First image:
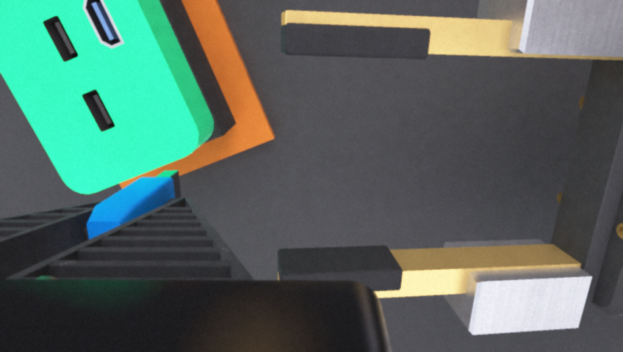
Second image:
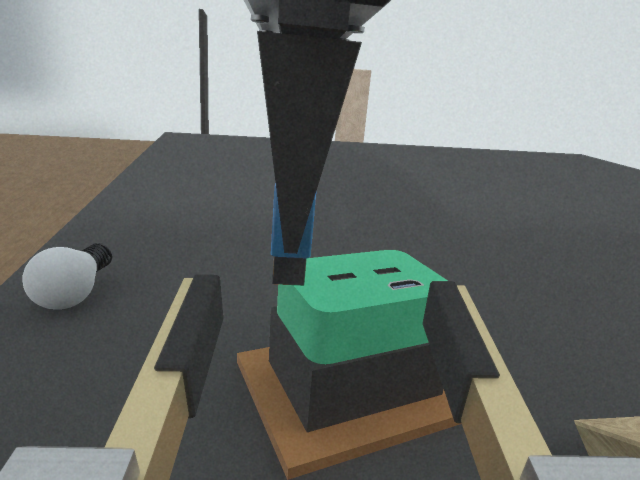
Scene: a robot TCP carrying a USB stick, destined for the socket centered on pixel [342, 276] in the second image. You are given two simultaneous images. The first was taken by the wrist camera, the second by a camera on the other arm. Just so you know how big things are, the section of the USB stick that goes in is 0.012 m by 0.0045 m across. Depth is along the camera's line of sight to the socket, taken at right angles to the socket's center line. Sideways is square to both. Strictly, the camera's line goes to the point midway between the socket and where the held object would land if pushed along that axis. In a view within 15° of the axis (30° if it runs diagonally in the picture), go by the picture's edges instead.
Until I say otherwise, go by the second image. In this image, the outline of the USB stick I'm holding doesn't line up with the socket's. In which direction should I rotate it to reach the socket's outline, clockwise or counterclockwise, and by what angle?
Counterclockwise, 20.8°.
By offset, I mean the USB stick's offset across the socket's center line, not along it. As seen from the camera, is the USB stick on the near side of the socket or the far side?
near
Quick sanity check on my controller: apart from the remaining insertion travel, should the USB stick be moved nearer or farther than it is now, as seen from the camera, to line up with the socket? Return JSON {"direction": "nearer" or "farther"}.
{"direction": "farther"}
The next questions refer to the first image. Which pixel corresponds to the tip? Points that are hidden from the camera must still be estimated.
(173, 188)
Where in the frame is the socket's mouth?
(98, 110)
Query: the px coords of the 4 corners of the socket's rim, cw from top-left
(81, 94), (96, 88), (115, 126), (101, 132)
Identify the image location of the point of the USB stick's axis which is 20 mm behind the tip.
(148, 209)
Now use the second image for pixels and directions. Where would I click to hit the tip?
(288, 282)
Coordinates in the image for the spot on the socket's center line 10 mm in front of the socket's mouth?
(344, 255)
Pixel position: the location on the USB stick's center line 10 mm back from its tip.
(290, 258)
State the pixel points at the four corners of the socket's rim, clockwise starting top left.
(326, 275), (352, 272), (357, 277), (331, 280)
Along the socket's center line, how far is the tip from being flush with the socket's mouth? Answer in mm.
7.7 mm
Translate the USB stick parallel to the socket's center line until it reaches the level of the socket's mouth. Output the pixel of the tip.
(287, 300)
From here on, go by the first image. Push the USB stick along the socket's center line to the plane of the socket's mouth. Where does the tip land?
(180, 181)
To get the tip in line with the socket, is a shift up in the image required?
yes
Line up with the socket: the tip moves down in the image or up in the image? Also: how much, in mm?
up, 31.8 mm
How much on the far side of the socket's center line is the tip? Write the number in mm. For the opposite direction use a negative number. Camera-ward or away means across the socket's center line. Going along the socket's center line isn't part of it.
-10.2
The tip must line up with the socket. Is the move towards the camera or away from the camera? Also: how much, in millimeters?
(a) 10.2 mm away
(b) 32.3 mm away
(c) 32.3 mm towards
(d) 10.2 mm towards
a
